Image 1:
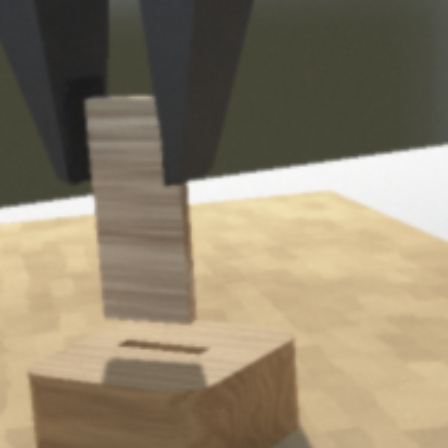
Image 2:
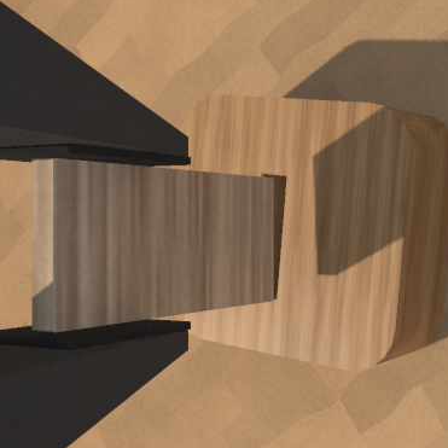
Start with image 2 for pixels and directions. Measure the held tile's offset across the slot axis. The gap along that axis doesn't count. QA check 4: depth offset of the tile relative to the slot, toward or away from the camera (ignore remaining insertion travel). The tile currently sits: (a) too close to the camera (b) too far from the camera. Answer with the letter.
a

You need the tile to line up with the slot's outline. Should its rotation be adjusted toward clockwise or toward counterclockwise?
It should be adjusted toward clockwise.

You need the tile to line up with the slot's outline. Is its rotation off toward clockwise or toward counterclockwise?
It's off toward counterclockwise.

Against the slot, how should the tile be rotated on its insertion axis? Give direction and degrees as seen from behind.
Clockwise 6.4°
